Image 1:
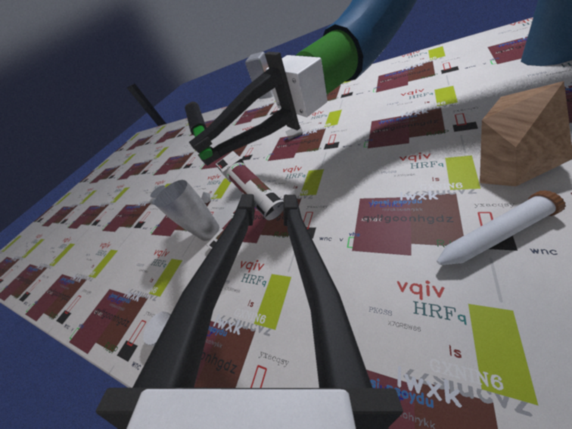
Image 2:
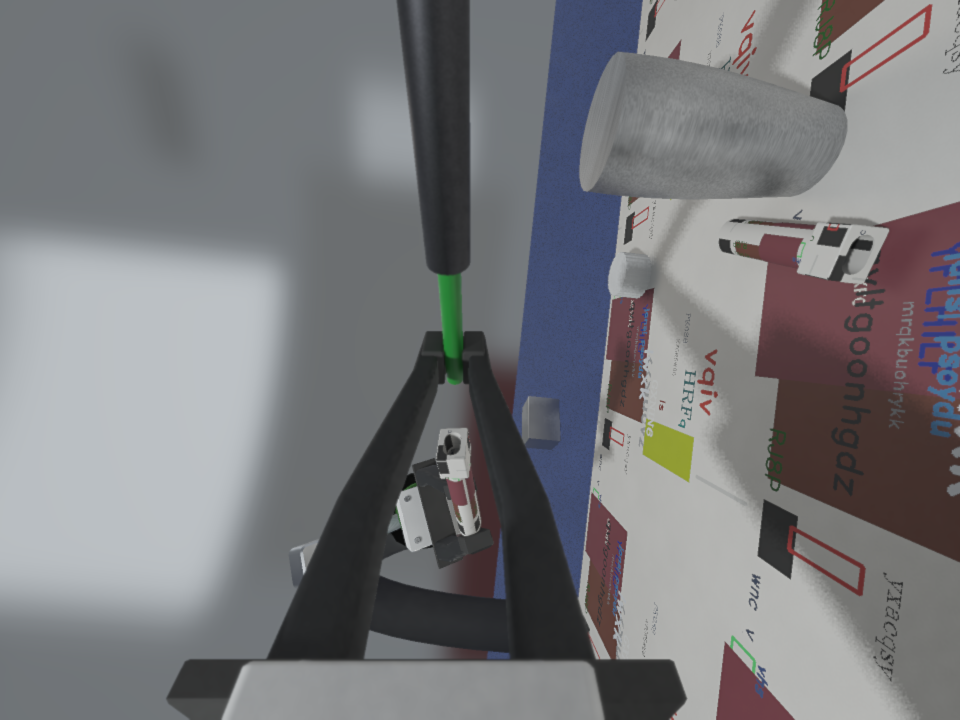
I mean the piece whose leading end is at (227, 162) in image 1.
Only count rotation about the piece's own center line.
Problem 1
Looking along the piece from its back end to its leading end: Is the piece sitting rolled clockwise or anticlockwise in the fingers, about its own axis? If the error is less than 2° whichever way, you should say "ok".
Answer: Anticlockwise
